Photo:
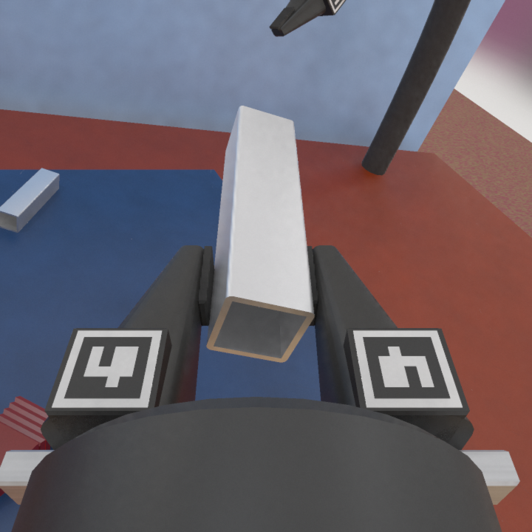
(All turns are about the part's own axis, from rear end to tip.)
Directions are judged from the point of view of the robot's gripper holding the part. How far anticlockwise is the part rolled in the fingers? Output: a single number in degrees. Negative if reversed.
-18

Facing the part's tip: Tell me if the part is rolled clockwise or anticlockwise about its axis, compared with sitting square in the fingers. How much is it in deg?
Anticlockwise, 18°

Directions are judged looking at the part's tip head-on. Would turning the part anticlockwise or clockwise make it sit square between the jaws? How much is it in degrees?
Clockwise, 18°
